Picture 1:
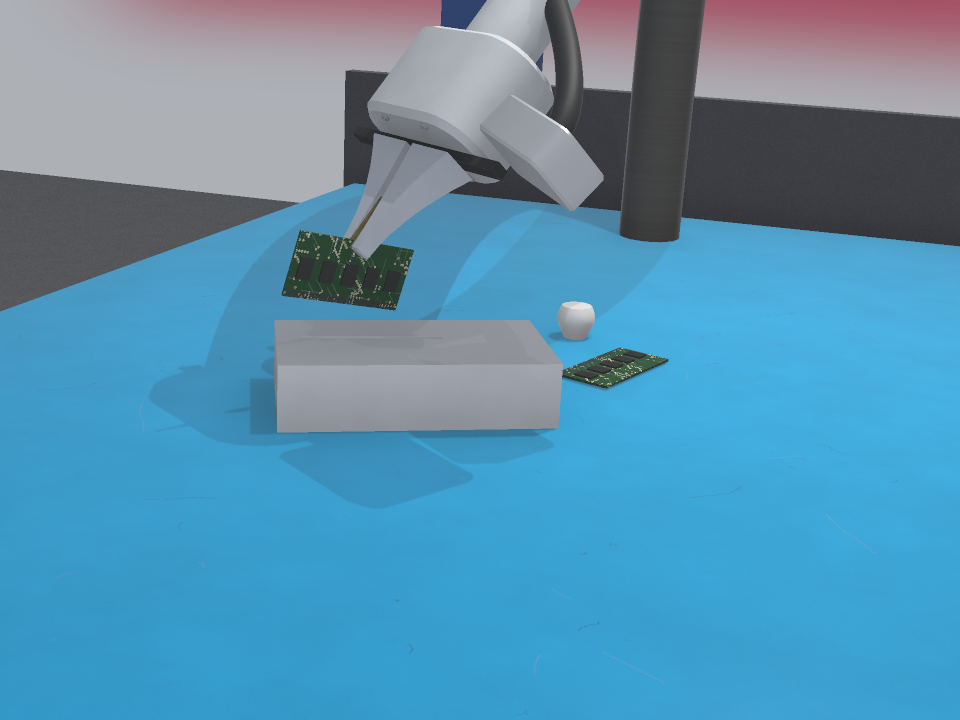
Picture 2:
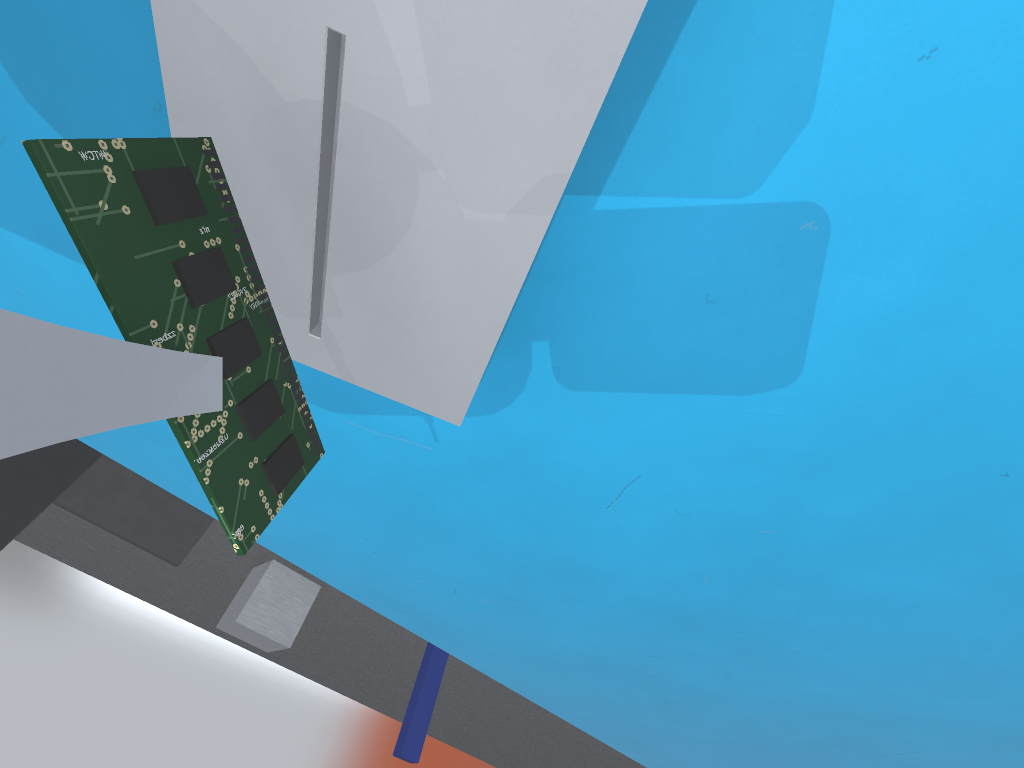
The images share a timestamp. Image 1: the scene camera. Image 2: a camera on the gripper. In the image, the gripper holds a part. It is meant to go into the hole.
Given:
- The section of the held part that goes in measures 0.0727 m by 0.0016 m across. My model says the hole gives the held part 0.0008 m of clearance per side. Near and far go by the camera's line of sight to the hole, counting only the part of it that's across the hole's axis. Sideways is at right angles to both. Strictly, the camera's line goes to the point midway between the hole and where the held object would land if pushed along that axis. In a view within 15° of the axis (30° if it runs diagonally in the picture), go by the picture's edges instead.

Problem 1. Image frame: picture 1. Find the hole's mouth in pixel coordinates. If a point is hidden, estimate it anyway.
(371, 337)
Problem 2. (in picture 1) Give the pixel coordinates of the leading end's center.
(340, 303)
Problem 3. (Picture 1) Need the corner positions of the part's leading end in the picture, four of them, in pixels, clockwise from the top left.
(283, 295), (391, 309), (393, 310), (285, 296)
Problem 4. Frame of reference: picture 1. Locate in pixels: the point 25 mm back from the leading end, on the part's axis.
(353, 257)
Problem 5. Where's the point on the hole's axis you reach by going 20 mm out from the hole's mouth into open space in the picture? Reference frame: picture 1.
(372, 300)
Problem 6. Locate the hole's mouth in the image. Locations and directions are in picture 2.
(322, 219)
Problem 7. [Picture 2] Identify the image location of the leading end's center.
(274, 318)
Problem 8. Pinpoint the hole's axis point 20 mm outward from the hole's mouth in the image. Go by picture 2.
(273, 261)
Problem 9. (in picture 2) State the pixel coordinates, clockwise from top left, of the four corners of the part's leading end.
(207, 146), (215, 145), (323, 447), (318, 447)
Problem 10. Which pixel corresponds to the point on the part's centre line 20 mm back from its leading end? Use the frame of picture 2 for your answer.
(215, 355)
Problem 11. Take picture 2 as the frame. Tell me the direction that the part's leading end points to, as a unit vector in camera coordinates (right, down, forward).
[0.12, -0.46, 0.88]
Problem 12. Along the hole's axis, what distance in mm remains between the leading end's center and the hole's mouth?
19 mm
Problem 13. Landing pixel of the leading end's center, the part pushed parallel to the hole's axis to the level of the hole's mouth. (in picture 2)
(315, 277)
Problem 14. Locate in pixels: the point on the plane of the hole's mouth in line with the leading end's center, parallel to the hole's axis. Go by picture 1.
(339, 337)
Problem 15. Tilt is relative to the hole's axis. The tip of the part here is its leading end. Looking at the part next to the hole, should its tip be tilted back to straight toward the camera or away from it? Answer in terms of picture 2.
Its tip should be tilted back toward the camera.
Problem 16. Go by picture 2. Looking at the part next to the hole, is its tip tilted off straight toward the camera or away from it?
Its tip is tilted off away from the camera.
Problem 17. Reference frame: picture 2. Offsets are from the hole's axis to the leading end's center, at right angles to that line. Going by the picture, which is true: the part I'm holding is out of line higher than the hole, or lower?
lower
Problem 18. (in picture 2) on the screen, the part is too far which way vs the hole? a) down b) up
a
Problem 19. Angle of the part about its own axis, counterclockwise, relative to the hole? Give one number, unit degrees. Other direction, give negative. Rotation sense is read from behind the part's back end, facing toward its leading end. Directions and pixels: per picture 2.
29
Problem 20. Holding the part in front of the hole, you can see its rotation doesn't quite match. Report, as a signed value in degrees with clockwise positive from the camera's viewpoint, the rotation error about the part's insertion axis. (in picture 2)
-29 degrees
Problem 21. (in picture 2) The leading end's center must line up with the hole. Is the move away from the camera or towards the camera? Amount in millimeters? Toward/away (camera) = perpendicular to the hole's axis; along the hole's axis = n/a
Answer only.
towards, 15 mm
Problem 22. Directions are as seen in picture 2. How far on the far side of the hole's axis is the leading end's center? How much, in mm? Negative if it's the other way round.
15
